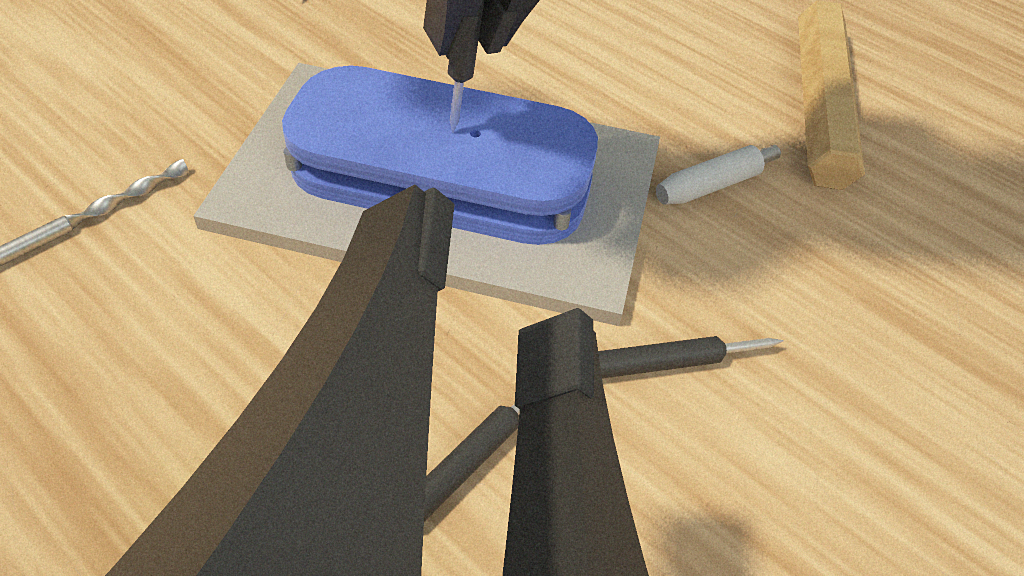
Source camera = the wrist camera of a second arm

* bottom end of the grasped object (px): (452, 132)
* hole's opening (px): (475, 133)
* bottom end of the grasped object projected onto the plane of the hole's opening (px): (452, 133)
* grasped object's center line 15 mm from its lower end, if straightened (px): (452, 95)
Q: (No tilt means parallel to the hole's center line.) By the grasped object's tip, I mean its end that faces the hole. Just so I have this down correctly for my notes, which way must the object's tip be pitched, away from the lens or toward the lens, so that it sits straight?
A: Away
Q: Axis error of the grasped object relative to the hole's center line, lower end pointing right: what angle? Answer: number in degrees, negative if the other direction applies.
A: -6
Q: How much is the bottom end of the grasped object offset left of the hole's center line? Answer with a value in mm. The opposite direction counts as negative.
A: 7
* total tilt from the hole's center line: 11 degrees
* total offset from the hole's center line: 7 mm
